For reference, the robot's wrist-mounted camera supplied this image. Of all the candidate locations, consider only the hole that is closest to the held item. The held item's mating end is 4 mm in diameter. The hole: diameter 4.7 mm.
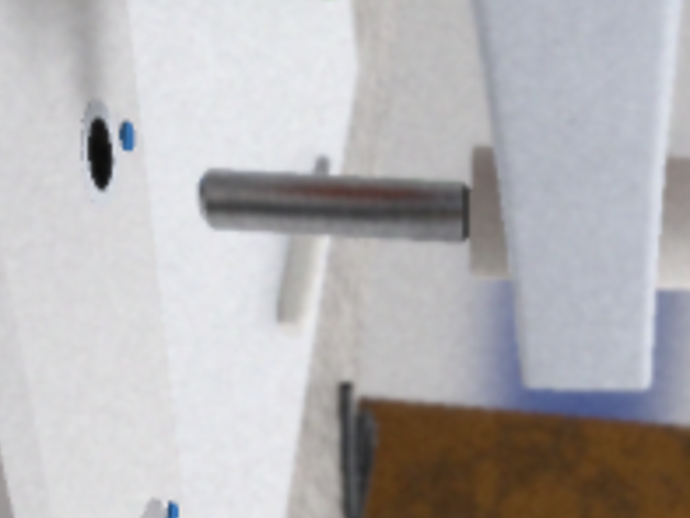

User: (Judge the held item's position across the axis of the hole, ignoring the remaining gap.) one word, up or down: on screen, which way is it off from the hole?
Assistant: down
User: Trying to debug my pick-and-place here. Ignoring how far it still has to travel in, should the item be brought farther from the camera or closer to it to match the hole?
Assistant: Farther
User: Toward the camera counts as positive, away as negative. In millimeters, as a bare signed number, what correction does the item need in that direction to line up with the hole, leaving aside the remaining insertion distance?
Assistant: -1.1
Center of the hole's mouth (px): (99, 154)
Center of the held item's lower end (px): (203, 198)
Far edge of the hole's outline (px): (112, 156)
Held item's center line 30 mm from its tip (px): (646, 222)
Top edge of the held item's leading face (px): (202, 176)
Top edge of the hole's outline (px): (98, 116)
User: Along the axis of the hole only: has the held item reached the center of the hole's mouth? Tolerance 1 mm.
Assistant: No
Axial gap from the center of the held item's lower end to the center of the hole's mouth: 7.1 mm
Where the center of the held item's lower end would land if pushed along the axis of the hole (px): (95, 188)
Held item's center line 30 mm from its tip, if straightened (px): (645, 243)
